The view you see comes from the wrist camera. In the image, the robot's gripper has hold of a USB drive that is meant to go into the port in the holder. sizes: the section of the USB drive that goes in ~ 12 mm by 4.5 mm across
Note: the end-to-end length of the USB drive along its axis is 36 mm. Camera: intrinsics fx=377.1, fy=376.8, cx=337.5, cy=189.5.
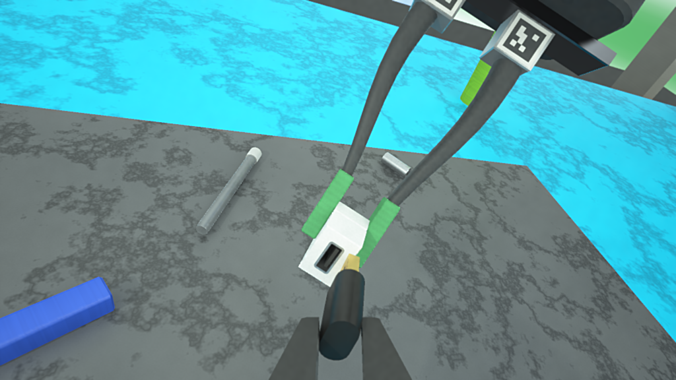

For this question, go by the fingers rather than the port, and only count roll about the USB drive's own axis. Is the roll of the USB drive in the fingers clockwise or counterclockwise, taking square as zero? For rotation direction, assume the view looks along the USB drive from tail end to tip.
Clockwise
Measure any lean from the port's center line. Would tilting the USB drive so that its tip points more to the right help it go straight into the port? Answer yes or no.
yes
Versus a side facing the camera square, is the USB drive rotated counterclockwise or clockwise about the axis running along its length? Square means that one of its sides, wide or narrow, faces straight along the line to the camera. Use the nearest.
Clockwise
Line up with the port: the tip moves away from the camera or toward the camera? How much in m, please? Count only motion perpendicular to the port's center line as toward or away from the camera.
0.000 m
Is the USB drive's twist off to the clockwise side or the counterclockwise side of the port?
counterclockwise
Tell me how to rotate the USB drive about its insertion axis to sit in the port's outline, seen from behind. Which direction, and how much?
Clockwise, 9 degrees
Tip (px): (348, 266)
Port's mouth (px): (328, 258)
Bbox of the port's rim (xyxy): [315, 243, 342, 272]
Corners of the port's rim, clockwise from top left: (331, 243), (342, 250), (326, 272), (315, 265)
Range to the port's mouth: 14.4 cm
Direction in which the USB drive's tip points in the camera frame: [0.11, -0.42, 0.90]
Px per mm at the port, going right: 2.7
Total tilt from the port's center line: 7 degrees
